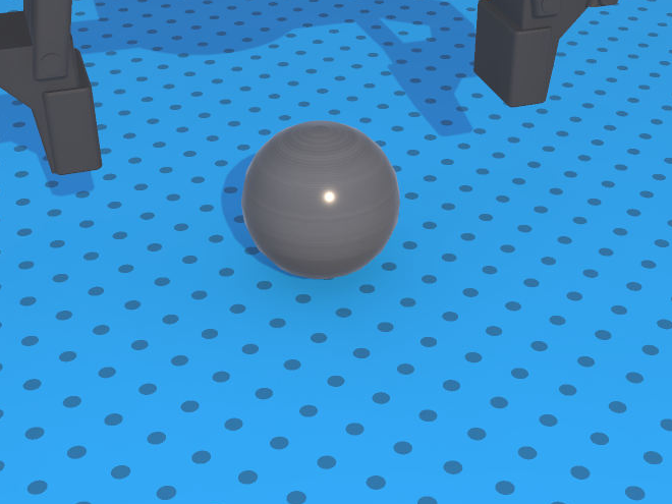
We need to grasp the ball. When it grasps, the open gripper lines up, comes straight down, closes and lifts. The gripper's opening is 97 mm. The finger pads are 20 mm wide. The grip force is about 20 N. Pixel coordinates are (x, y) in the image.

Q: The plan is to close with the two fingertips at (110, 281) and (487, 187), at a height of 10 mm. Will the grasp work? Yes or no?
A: Yes
